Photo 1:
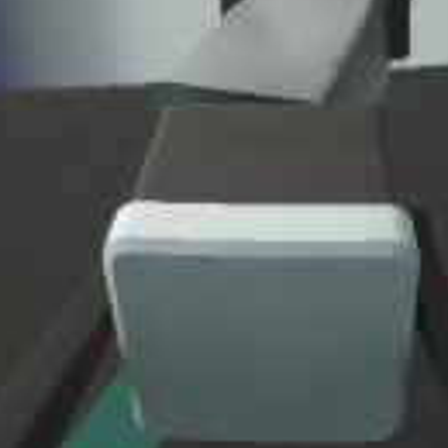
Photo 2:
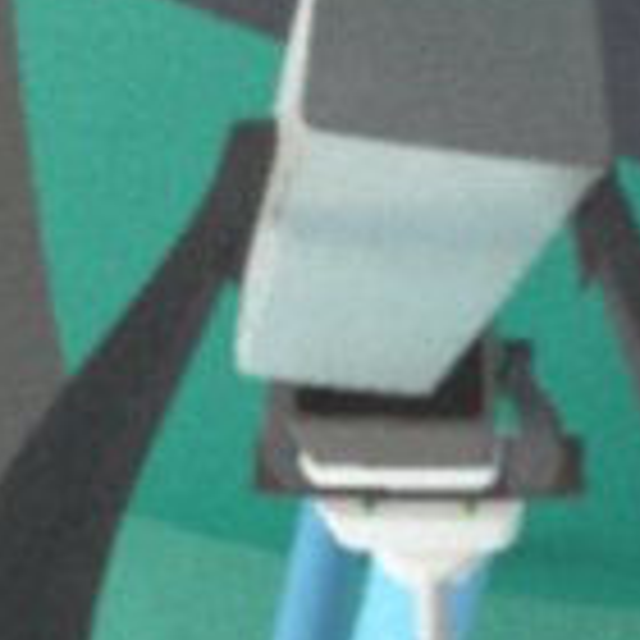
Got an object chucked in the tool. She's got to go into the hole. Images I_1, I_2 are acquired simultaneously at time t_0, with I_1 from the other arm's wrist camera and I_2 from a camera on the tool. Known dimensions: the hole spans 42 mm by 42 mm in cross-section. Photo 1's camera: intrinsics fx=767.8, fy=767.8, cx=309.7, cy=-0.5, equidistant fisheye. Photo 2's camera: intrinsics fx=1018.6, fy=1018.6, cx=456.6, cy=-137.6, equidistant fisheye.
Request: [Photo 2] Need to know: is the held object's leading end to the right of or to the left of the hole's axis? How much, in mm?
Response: 9 mm left
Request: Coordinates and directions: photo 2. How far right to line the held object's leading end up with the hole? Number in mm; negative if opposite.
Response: 9
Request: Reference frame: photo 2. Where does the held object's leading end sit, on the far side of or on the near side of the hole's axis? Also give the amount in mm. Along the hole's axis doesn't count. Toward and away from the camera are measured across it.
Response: 5 mm to the far side
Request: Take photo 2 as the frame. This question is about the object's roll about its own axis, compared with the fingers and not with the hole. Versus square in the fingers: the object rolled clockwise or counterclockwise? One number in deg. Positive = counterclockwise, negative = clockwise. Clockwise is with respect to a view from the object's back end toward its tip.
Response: 0
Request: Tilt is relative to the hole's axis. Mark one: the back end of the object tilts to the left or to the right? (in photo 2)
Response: right
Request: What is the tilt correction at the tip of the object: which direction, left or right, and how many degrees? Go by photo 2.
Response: Right, 15°
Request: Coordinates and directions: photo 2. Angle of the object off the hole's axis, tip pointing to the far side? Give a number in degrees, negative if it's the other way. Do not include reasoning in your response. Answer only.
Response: 5
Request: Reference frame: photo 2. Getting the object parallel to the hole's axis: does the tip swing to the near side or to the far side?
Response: near side
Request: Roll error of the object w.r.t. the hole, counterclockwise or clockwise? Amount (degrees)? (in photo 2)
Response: 0°
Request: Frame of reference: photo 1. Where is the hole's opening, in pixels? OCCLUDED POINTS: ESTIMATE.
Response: [274, 195]
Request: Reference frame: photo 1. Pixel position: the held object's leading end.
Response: [236, 166]
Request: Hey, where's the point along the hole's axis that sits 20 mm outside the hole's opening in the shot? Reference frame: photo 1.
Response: [277, 150]
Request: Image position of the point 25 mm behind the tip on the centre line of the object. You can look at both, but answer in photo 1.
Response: [268, 118]
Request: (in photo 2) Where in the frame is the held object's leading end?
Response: [340, 296]
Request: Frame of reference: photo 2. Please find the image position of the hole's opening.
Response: [391, 334]
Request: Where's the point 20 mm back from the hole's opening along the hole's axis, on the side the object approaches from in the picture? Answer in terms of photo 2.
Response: [385, 300]
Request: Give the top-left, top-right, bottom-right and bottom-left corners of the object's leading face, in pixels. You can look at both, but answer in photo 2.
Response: [255, 200], [434, 225], [433, 394], [235, 372]
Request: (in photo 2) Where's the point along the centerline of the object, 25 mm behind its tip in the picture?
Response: [361, 250]
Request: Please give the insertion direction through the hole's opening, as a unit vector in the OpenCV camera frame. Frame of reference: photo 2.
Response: [0.01, 0.74, 0.67]
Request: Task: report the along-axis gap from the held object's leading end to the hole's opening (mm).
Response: 16
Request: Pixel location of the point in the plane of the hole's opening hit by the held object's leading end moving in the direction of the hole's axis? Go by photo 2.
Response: [348, 324]
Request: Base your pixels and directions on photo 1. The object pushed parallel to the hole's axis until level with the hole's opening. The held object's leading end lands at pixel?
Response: [230, 203]
